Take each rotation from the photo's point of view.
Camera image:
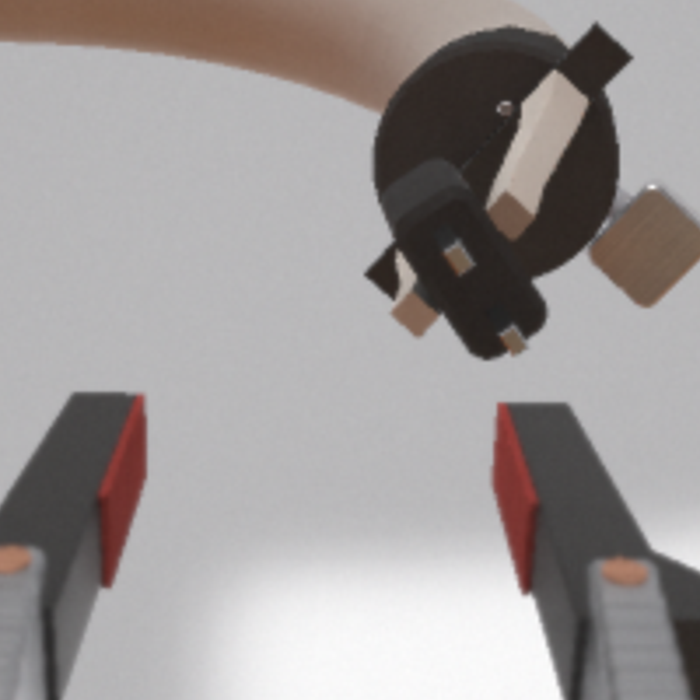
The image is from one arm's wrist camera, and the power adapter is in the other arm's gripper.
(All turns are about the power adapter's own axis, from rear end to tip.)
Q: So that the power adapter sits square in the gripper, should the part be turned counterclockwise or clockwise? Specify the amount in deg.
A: Counterclockwise, 16.2 degrees
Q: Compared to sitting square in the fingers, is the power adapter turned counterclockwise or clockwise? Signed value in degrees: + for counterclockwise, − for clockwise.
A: -16.2
